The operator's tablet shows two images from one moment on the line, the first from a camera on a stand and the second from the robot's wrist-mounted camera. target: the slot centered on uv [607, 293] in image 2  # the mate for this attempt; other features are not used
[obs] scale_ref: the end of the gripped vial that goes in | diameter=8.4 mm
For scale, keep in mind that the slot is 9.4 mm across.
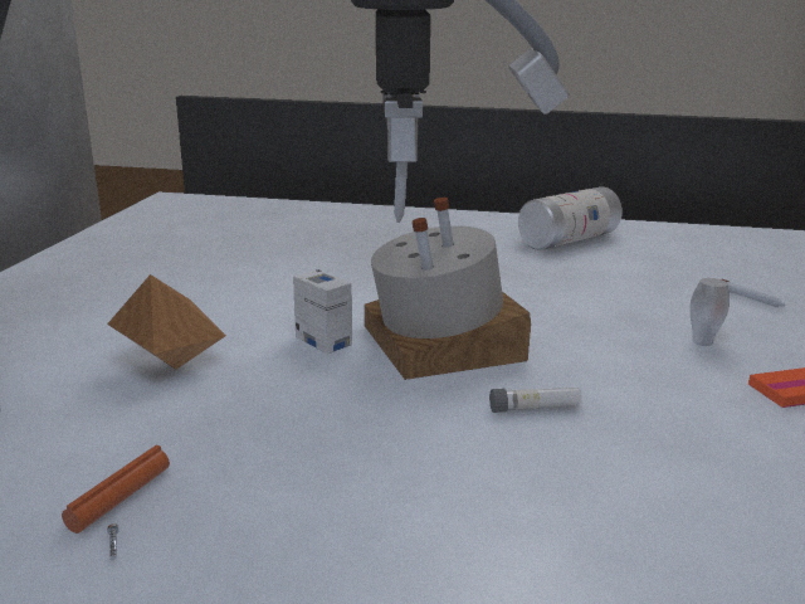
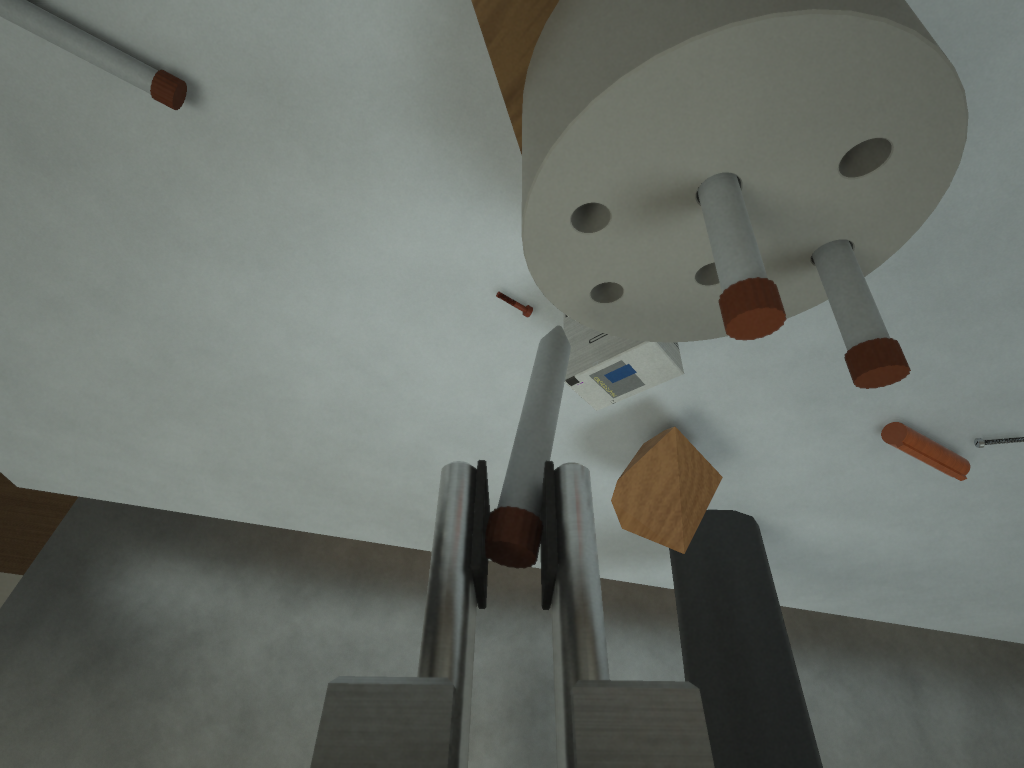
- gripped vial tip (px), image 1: (398, 222)
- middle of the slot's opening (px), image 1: (401, 244)
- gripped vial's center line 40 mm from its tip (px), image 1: (401, 172)
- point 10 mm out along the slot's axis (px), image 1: (398, 232)
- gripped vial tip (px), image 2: (558, 328)
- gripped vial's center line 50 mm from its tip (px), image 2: (524, 483)
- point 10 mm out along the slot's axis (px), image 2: (609, 322)
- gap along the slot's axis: 13 mm
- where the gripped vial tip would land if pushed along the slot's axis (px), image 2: (557, 291)
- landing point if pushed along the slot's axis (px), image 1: (401, 237)
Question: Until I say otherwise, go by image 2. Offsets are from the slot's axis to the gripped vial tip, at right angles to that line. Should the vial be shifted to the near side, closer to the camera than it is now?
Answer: No
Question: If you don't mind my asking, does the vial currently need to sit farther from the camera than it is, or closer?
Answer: farther
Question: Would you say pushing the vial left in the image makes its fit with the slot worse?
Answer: Yes
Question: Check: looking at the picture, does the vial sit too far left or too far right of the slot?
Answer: Too far left
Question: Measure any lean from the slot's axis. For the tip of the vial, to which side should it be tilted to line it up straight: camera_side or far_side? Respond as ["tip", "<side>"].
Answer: ["tip", "camera_side"]
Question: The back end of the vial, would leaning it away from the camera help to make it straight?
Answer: Yes
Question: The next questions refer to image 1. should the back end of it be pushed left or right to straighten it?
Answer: left
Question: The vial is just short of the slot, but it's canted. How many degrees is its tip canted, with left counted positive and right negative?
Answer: +14°
